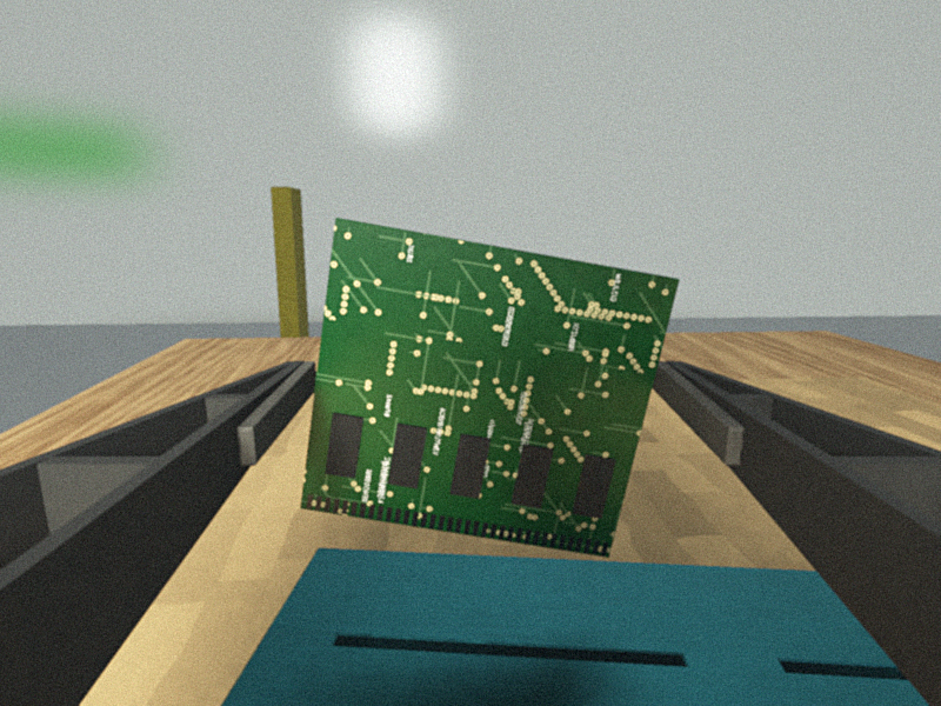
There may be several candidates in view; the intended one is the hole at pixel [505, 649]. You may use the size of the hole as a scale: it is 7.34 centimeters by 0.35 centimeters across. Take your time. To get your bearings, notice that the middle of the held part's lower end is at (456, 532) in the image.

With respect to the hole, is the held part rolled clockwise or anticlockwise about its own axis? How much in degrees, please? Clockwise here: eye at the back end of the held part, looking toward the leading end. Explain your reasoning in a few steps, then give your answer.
Across its leading end, its midline runs from (307, 508) to (602, 555)
Matched to the hole, that would run from (310, 502) to (604, 562)
So it's rolled about 5° anticlockwise
Final answer: 5° anticlockwise
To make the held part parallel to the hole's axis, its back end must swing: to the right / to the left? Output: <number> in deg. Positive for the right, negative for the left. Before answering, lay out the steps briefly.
Leading end at (456, 532)
50 mm back along its center line: (495, 320)
If it were straight, that would be at (455, 316)
The difference has a component of 40.4 px to the right
At about 4.73 px/mm, that's 40.4 / 4.73 = 8.5 mm
Its back end leans asin(8.5 / 50) = 10° that way, so its leading end points to the left
Final answer: -10
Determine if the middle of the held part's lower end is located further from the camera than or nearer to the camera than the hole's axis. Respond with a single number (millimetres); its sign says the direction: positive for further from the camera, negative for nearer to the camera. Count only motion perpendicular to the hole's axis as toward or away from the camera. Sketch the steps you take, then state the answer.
Leading end at (456, 532), hole at (505, 649)
Gap along the axis ≈ 18.3 mm
Pushed straight in, it lands at (456, 603)
Its miss has a component of 45.3 px further from the camera
Scale that way ≈ 2.92 px/mm
Offset = 45.3 / 2.92 = 15.5 mm
Final answer: +15.5
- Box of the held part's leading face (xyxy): [306, 506, 602, 557]
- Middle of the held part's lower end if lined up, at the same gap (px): (507, 571)
